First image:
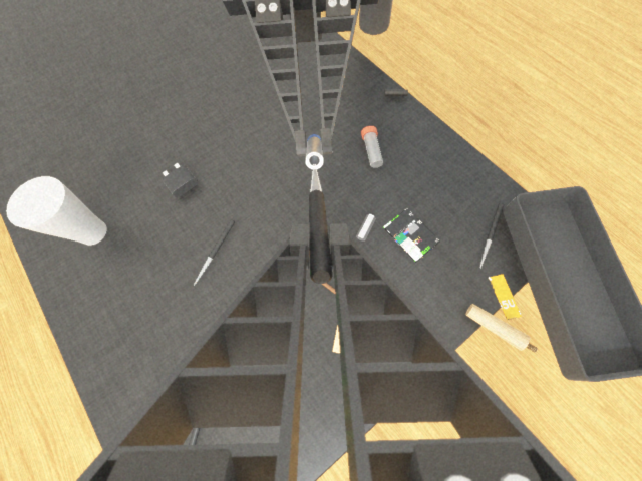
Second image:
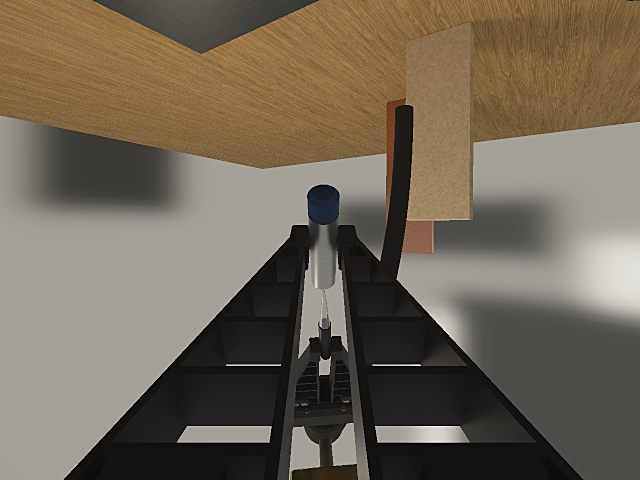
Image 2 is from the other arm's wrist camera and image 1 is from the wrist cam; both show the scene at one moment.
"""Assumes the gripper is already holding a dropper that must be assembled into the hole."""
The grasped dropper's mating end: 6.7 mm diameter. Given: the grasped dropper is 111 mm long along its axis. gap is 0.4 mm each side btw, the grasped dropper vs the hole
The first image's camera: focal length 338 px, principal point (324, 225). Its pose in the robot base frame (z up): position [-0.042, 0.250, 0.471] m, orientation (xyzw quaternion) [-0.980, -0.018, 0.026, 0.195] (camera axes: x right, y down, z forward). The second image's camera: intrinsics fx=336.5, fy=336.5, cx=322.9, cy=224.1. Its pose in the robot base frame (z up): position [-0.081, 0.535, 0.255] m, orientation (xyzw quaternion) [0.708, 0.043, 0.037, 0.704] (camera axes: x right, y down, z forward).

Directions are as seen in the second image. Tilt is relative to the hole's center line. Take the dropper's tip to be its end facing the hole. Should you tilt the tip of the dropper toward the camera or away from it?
away

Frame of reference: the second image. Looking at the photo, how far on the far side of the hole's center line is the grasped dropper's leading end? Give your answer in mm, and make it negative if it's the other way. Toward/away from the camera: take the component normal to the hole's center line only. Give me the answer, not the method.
-0.4

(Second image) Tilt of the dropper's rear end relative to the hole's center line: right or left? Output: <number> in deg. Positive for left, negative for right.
-1

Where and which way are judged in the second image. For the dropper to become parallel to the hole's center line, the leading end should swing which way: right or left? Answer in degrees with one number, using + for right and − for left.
+1
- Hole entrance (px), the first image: (314, 161)
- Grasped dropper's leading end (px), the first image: (314, 165)
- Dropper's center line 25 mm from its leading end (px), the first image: (315, 180)
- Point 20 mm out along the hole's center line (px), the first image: (314, 170)
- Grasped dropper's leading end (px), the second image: (323, 290)
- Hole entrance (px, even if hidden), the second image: (323, 278)
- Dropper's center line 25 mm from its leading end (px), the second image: (324, 310)
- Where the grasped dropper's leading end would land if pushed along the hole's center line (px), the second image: (323, 279)
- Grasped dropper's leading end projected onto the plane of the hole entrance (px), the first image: (314, 160)

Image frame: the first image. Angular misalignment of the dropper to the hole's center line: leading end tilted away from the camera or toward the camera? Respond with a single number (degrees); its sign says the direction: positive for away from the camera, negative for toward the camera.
-4
